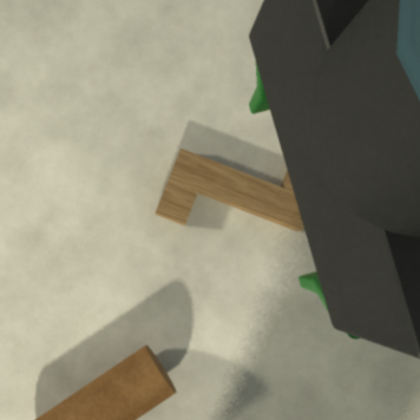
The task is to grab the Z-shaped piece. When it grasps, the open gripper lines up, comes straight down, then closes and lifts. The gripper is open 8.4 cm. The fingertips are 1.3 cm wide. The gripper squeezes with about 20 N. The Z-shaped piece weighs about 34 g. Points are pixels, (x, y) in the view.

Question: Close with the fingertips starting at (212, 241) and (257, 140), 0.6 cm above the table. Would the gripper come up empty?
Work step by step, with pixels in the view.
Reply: Way in: clear.
The fingers overlap it by 0.9 cm from their tips.
Width at the pads: 2.3 cm
Once gripped, the pads press on it head-on.
Weight: about 34 g
Center of mass: (239, 190), 0.3 cm horizontally from the middle of where it's gripped
The pads can hold that.
Answer: No.
